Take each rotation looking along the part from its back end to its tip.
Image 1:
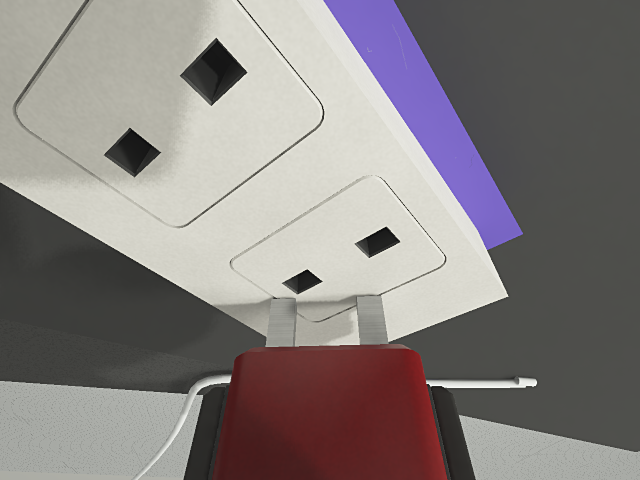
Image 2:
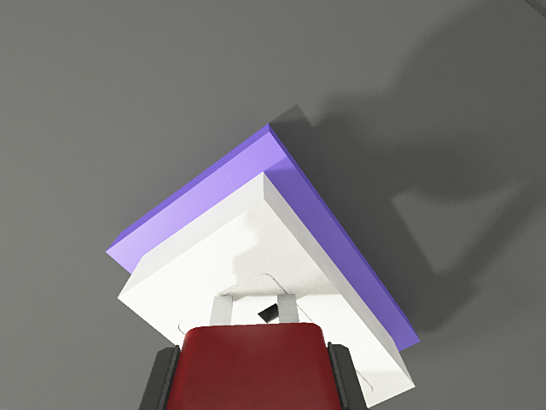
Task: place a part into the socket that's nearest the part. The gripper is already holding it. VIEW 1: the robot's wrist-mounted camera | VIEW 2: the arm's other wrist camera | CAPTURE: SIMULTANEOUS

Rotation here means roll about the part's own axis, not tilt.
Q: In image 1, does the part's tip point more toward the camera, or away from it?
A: away

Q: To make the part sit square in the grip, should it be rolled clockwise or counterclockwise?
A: clockwise
